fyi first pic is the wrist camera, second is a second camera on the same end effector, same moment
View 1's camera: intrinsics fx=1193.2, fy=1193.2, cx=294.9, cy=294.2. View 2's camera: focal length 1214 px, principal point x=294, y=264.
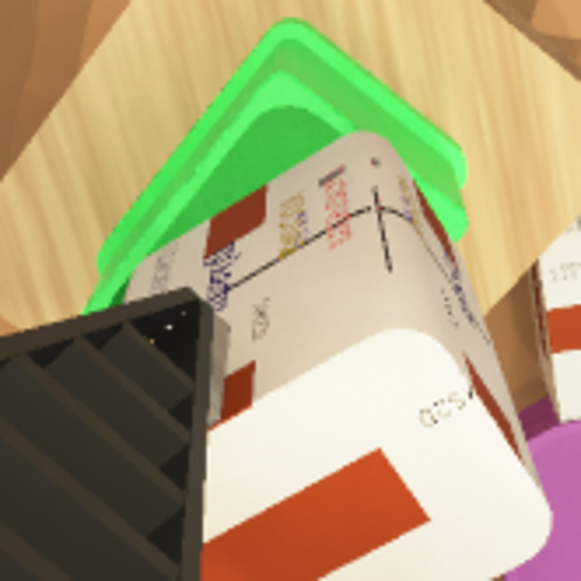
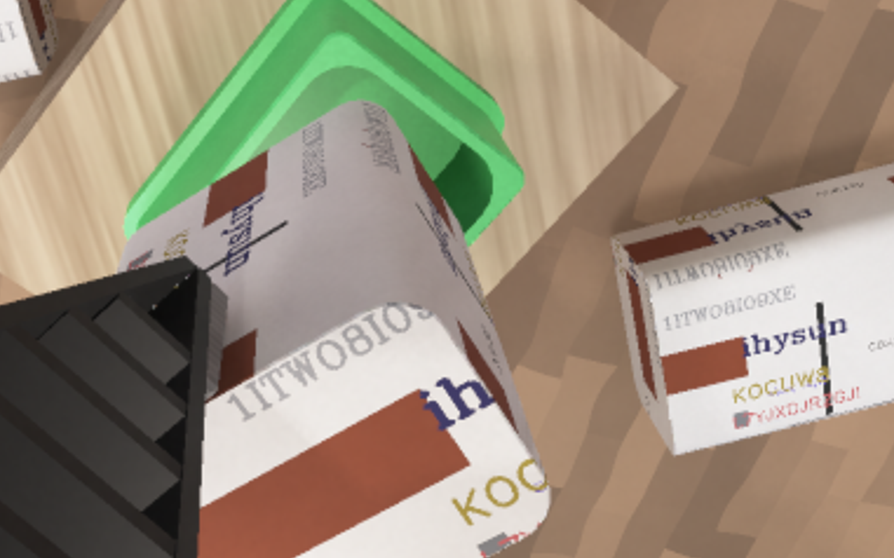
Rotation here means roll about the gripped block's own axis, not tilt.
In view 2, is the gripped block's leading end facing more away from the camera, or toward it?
Away
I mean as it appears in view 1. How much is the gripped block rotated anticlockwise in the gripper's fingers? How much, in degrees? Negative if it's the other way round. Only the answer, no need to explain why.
-11
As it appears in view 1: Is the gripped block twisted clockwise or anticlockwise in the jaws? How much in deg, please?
11° clockwise
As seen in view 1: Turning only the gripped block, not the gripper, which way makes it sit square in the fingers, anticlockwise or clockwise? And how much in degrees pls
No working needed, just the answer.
11° anticlockwise
